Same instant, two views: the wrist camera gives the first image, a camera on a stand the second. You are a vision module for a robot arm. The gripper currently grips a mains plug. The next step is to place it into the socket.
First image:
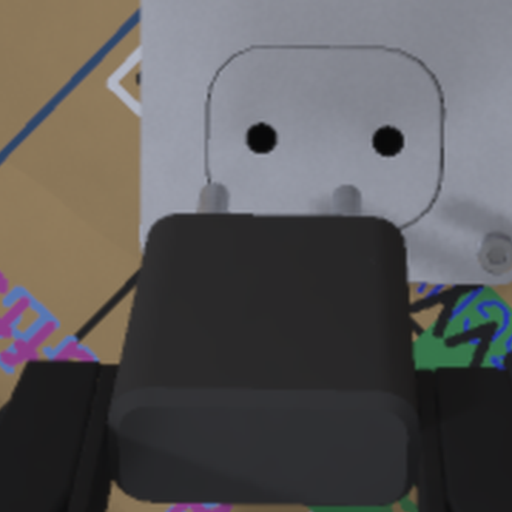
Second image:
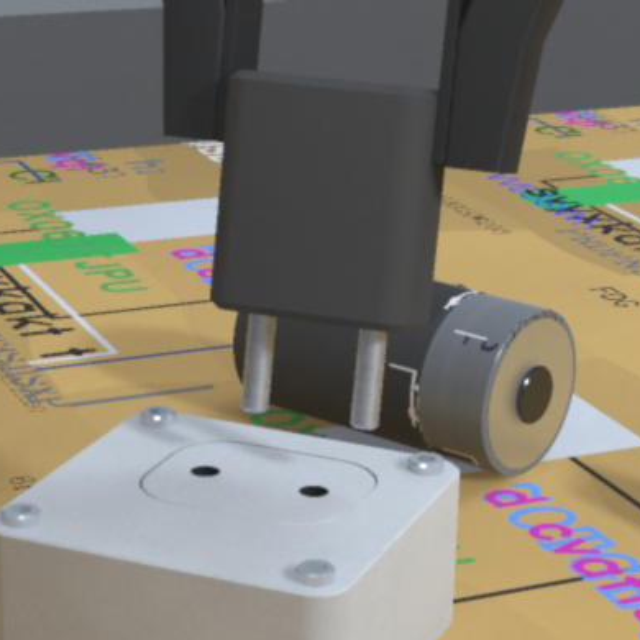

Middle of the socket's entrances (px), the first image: (324, 139)
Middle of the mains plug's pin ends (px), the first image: (280, 195)
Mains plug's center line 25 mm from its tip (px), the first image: (273, 299)
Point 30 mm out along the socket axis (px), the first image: (319, 204)
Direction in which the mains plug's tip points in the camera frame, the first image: [0.01, -0.34, 0.94]
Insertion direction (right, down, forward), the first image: [0.03, -0.11, 0.99]
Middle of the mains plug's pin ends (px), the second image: (308, 419)
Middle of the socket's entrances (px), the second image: (259, 481)
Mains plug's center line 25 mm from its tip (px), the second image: (323, 263)
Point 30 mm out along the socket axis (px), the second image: (261, 302)
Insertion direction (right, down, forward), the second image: [-0.04, 0.92, 0.38]
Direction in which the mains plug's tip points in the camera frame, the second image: [-0.10, 0.98, 0.16]
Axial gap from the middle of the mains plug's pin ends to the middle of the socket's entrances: 10 mm
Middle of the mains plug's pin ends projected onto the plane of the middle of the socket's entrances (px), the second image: (307, 475)
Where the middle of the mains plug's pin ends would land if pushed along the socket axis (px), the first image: (284, 174)

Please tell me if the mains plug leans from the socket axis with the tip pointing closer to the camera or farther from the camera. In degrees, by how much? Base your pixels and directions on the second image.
13° closer

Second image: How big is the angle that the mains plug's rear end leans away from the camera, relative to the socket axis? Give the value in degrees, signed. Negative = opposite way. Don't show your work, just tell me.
+13

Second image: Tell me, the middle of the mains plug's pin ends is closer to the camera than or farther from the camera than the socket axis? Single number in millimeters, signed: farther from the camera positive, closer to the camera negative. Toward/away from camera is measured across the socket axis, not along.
+3

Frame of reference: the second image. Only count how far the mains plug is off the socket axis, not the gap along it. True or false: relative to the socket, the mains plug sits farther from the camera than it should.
True

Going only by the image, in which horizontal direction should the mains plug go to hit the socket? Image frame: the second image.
Leftward

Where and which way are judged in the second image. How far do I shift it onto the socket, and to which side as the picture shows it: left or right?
8 mm to the left

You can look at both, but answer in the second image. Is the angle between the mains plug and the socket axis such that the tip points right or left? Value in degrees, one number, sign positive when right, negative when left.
-4

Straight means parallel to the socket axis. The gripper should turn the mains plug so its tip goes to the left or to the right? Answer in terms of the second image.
So the tip goes to the right.

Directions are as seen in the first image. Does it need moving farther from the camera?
No.

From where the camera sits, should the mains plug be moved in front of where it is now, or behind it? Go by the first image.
in front
